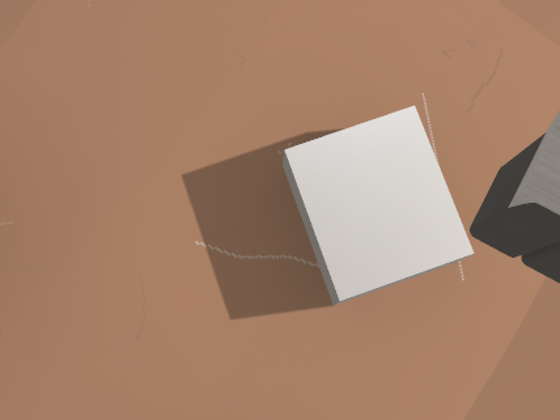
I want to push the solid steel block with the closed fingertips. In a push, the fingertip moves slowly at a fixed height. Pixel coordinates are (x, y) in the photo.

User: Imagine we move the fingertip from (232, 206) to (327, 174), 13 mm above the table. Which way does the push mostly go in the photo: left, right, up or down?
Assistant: right

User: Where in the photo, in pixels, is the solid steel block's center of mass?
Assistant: (373, 206)

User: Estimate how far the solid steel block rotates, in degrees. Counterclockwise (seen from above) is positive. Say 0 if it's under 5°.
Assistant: -22
